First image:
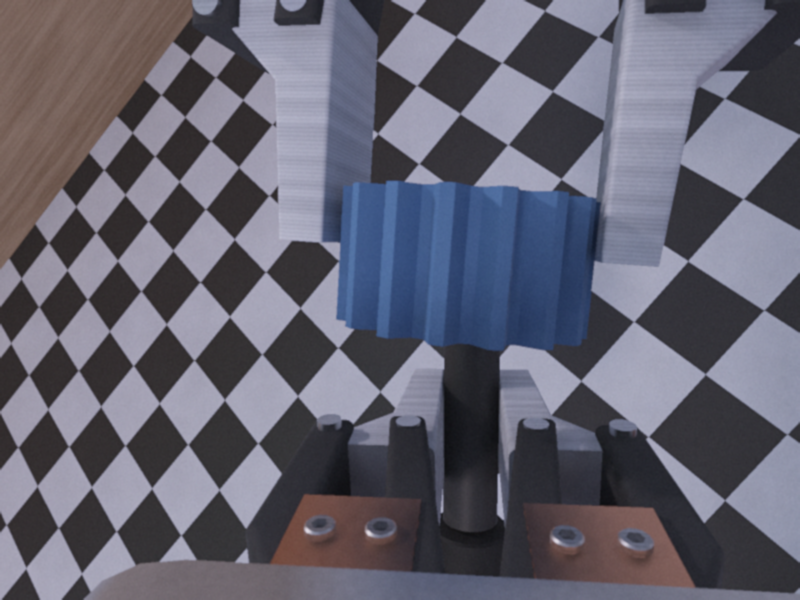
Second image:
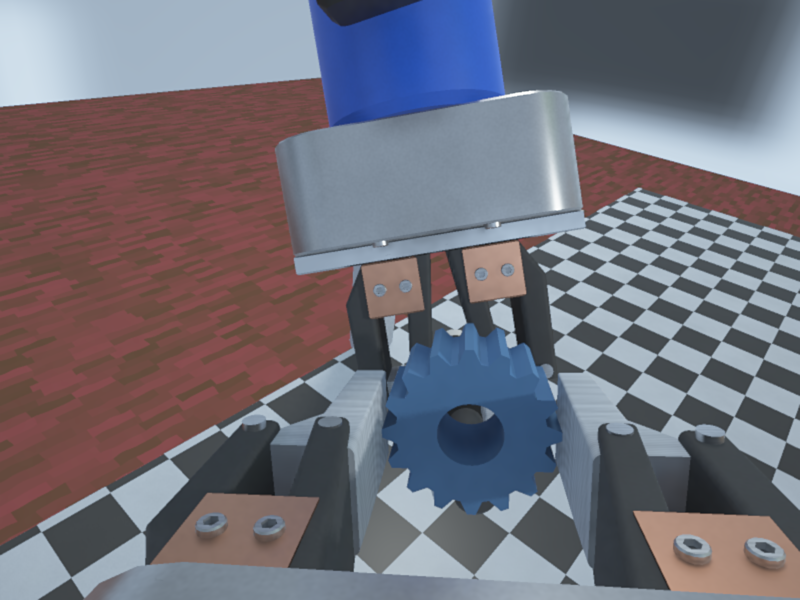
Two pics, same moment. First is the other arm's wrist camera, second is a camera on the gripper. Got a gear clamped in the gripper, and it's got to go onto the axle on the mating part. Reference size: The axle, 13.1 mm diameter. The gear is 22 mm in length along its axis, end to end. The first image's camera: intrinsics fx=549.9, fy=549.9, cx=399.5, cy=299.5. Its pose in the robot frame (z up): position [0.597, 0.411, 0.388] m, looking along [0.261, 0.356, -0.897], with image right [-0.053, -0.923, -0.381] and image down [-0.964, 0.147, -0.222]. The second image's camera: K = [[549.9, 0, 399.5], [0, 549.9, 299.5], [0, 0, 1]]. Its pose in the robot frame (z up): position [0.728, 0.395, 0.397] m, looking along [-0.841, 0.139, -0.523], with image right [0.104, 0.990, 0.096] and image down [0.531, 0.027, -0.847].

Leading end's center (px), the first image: (458, 324)
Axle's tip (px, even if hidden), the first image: (472, 319)
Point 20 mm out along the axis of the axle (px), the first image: (473, 233)
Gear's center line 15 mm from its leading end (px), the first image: (465, 238)
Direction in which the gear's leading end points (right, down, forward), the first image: [-0.07, 0.99, 0.11]
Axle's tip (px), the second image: (476, 498)
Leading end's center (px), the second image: (470, 397)
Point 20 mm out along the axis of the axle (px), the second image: (482, 543)
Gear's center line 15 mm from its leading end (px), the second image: (470, 421)
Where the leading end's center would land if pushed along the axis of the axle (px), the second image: (469, 392)
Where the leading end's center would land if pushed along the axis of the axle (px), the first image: (458, 343)
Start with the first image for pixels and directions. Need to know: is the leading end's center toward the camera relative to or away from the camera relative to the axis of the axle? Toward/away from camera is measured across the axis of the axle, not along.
Toward
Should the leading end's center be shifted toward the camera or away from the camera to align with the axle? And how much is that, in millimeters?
Away, 33.3 mm
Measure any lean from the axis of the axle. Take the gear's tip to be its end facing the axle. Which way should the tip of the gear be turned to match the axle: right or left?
Right
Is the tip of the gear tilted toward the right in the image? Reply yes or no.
no
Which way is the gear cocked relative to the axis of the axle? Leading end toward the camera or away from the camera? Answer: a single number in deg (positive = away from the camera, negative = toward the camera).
1
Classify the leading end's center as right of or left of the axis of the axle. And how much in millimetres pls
Left, 2.7 mm
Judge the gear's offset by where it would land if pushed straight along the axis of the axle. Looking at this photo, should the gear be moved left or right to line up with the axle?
It should be moved right.
